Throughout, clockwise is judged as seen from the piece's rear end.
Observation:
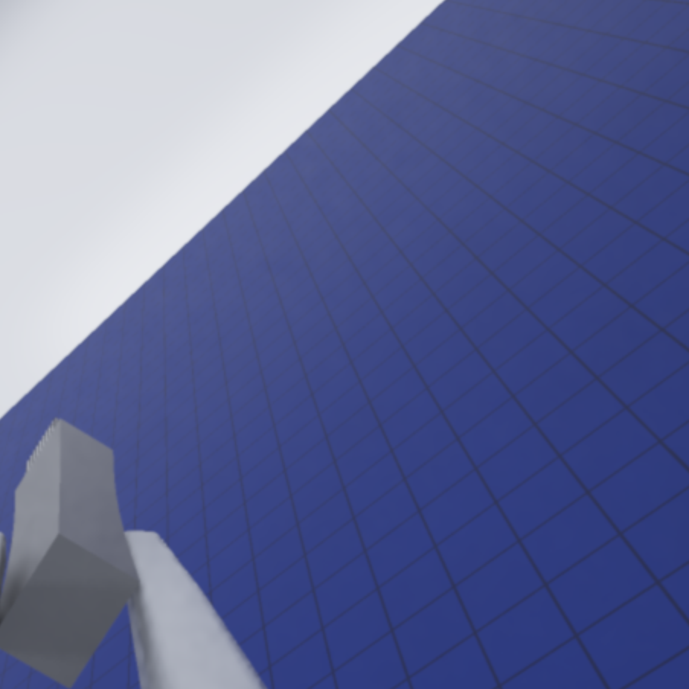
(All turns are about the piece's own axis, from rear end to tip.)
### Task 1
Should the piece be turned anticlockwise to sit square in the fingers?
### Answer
yes
